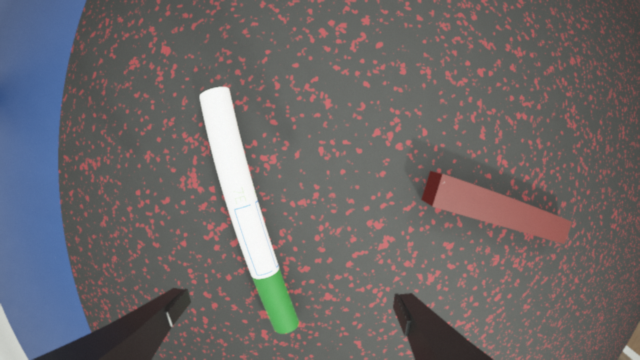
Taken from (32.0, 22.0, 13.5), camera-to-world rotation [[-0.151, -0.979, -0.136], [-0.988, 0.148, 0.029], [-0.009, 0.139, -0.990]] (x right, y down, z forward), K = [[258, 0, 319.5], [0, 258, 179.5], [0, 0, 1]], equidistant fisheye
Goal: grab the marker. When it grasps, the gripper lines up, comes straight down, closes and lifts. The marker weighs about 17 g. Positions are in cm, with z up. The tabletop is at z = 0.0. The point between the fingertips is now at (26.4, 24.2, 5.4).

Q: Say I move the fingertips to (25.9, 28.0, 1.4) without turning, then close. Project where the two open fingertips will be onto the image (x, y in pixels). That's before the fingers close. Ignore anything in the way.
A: (168, 267) and (301, 276)

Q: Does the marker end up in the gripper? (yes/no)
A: no
